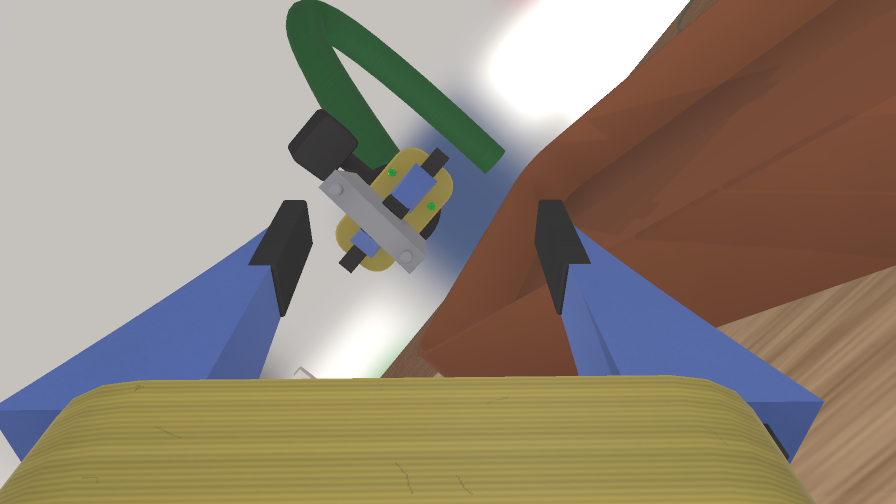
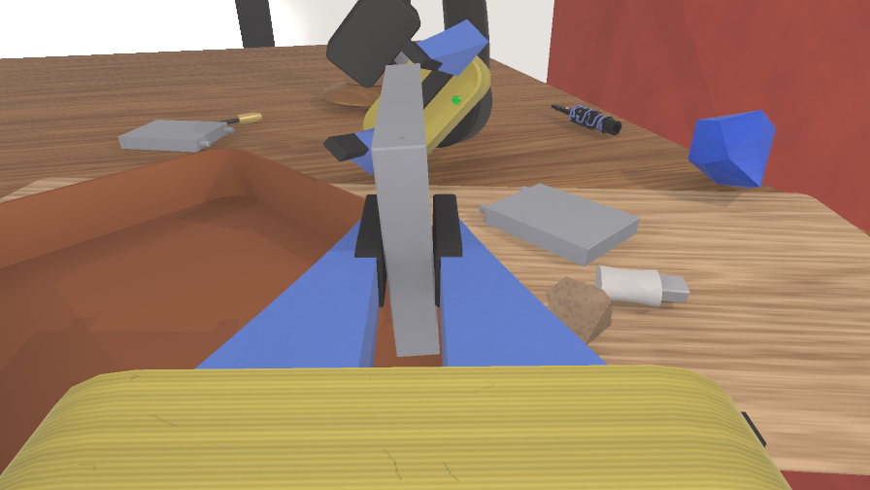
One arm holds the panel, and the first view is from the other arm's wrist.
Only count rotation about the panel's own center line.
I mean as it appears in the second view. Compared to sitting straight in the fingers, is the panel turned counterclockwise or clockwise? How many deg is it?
Counterclockwise, 4°
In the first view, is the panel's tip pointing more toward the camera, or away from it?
Toward
